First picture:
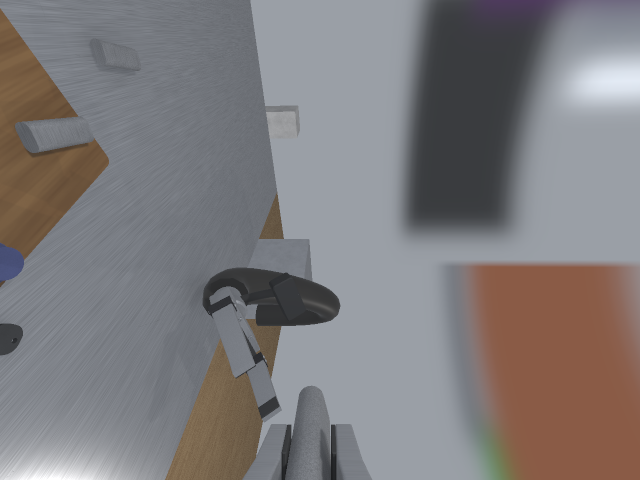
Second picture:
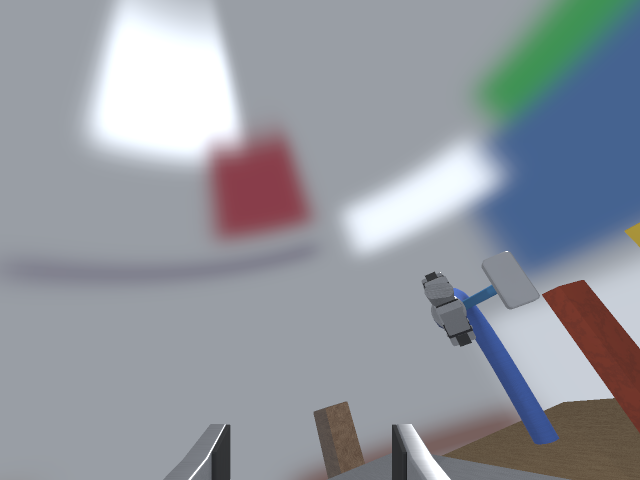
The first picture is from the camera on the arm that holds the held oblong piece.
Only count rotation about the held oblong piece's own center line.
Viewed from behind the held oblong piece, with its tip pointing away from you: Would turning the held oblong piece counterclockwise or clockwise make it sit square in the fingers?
clockwise
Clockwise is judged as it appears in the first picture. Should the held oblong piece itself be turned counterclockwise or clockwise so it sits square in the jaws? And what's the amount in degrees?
clockwise, 15 degrees
